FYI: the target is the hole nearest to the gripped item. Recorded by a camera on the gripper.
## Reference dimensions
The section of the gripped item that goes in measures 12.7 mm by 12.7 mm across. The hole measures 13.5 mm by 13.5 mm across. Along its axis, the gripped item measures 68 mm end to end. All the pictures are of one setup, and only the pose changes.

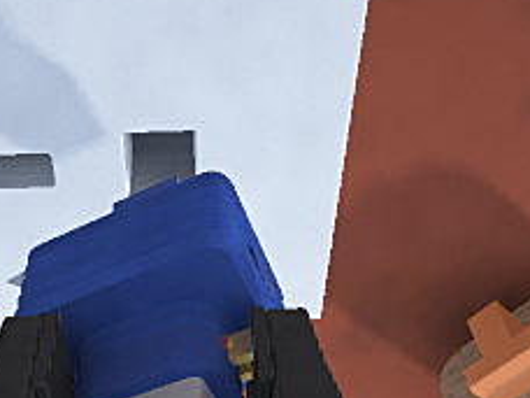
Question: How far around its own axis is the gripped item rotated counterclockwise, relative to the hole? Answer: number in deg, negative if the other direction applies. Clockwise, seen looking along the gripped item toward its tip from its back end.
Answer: +23
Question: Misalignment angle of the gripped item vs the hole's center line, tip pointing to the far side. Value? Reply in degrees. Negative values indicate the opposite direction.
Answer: 0
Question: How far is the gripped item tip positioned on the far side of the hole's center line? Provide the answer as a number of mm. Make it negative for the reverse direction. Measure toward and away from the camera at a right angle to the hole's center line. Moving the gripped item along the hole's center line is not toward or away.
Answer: +3
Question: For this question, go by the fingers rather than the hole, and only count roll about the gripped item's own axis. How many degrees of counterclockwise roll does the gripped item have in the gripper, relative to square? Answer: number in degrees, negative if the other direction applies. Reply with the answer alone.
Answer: +23
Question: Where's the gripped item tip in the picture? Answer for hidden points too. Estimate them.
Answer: (160, 216)

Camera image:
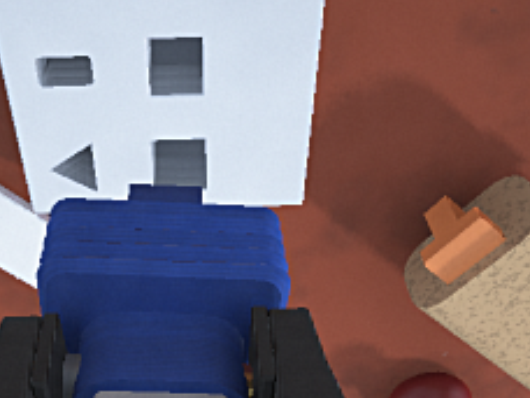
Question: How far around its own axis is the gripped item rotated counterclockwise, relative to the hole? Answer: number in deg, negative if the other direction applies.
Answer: -5
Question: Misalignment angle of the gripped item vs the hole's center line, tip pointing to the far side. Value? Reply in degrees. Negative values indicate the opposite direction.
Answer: 0
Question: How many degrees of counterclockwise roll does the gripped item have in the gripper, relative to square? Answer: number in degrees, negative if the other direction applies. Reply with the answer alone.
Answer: -5
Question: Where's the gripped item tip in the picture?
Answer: (164, 215)

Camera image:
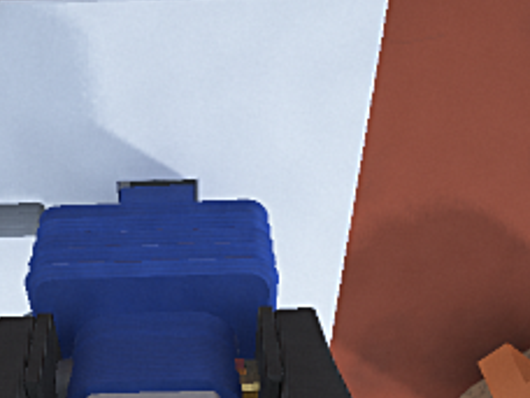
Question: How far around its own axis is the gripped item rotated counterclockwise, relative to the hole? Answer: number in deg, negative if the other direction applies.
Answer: 0
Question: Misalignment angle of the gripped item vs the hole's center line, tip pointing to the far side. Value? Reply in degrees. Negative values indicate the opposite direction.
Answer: 0
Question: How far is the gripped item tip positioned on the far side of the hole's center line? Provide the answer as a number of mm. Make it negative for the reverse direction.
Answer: 0
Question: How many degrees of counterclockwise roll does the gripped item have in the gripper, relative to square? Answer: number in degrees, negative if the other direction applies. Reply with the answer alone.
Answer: 0
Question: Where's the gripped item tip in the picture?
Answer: (159, 216)

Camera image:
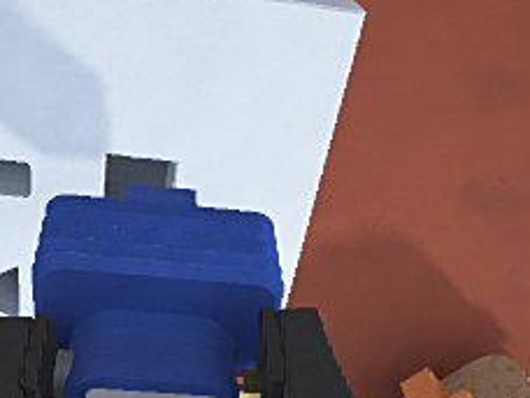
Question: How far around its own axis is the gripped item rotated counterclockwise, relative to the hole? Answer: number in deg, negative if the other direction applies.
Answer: +2
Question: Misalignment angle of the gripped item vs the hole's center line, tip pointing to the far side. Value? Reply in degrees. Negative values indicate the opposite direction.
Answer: -6
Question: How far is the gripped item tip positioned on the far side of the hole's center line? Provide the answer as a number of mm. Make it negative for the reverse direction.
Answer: -1
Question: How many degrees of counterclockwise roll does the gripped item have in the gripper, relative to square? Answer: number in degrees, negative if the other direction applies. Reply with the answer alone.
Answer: -8
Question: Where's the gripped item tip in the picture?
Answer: (157, 216)

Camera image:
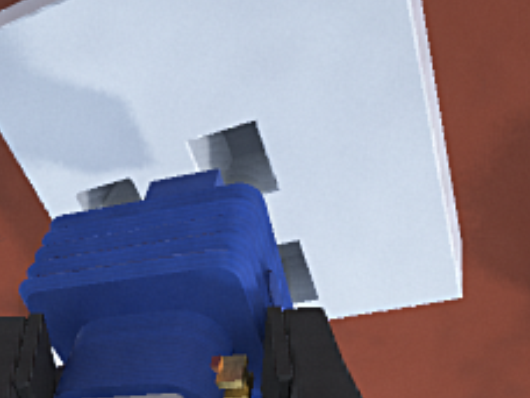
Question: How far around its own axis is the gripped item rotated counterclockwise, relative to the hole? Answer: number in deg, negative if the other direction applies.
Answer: -6
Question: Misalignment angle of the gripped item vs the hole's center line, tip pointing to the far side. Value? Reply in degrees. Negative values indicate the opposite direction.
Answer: -3
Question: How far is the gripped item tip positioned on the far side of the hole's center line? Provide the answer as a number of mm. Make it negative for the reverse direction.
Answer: +3
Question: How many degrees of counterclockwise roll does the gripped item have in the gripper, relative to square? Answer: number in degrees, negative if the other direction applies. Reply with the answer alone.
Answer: +17
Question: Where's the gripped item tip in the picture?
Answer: (195, 204)

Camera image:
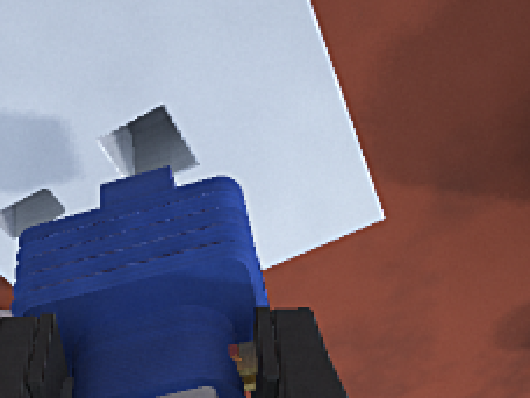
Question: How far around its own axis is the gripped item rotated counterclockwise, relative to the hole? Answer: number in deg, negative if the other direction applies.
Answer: -13
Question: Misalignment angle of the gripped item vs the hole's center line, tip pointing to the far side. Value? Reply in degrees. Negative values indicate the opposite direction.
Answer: +3
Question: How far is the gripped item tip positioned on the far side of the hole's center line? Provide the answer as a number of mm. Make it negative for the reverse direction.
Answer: +3
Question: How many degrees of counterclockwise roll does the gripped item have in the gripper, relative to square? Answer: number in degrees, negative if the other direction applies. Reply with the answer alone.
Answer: +13
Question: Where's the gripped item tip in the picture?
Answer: (145, 203)

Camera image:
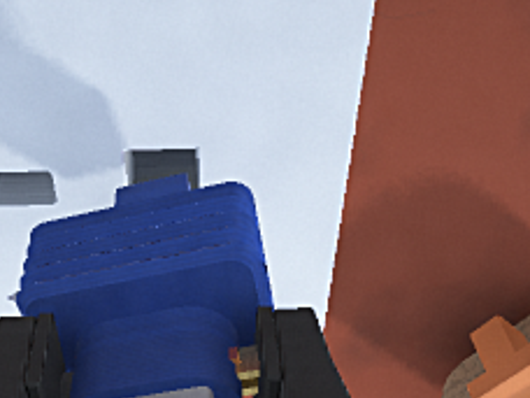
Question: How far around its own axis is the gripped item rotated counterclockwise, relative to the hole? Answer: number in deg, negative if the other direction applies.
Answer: +12
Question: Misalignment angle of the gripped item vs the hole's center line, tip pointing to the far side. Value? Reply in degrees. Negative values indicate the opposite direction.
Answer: -2
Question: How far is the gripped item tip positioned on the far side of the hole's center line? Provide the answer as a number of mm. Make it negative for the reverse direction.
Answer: 0
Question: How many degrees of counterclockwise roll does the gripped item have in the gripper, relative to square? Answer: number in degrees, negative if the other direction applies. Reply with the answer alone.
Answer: +12
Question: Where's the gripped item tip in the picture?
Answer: (160, 209)

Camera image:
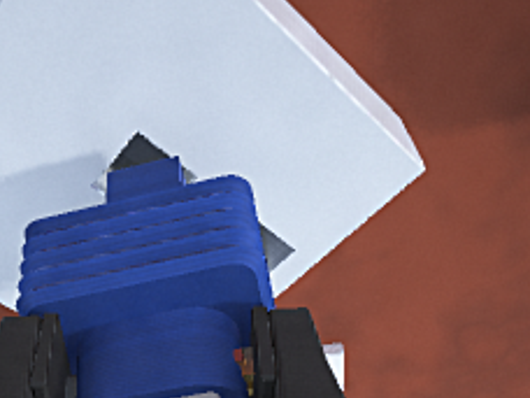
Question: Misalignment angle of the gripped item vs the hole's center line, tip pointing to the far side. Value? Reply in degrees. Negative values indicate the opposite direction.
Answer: -6
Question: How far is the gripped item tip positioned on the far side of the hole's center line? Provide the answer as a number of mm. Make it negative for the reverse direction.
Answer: -2
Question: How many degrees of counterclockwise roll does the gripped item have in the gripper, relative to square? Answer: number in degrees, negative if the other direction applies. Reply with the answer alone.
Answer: +12
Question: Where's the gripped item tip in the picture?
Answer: (152, 192)
